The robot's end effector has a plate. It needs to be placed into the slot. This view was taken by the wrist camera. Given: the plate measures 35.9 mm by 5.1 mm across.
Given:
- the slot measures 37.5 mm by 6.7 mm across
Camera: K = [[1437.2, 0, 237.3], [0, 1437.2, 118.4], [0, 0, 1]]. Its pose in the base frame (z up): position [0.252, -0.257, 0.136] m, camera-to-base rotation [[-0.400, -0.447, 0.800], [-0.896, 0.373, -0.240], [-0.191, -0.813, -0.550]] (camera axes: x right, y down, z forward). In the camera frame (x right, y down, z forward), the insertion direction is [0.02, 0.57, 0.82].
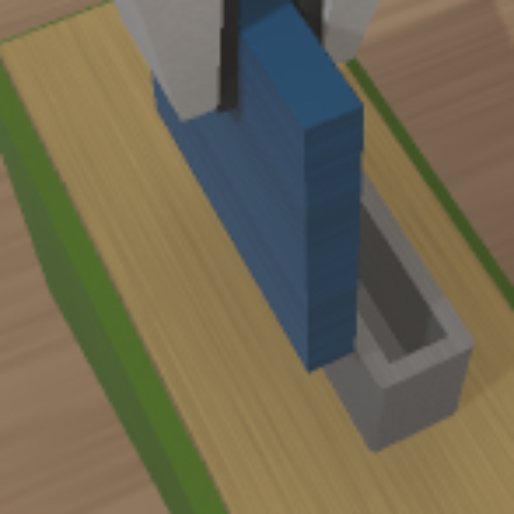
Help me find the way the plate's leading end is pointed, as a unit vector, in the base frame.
[0.34, 0.00, -0.94]
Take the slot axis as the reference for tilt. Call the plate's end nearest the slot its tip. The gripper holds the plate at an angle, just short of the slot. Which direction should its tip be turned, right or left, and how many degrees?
Left, 2 degrees
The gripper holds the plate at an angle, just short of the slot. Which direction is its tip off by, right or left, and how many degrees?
Right, 2 degrees
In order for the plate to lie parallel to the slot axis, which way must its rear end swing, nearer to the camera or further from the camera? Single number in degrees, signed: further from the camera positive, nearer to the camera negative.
-3
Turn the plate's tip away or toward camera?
away
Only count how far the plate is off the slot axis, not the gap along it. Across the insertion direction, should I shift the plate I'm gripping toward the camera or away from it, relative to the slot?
I should shift it away from the camera.
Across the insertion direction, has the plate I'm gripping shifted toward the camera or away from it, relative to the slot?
It has shifted toward the camera.
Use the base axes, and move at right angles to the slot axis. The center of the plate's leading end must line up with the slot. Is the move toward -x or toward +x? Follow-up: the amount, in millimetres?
0.2 mm -x
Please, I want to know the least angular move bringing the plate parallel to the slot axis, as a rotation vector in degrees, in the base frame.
[0, -3, 0]
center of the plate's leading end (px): (249, 224)
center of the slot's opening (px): (328, 205)
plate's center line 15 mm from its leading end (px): (243, 135)
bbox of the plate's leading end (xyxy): [156, 94, 355, 374]
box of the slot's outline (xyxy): [222, 67, 448, 364]
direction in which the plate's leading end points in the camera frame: [0.05, 0.61, 0.79]
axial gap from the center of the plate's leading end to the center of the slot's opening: 2.9 mm
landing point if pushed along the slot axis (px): (249, 238)
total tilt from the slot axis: 3°
